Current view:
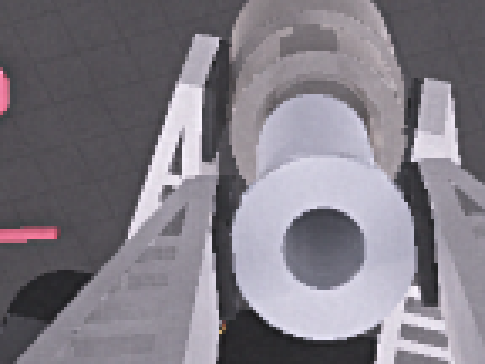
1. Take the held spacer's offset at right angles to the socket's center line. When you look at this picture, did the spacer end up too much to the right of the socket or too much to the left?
left

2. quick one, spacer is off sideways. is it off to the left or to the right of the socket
to the left

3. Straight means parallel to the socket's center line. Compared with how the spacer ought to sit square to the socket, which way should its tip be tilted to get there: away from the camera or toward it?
Toward it

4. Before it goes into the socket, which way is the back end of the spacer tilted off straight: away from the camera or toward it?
The back end is tilted 3° toward the camera.

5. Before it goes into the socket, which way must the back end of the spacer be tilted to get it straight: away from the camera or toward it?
The back end must be tilted 3° away from the camera.
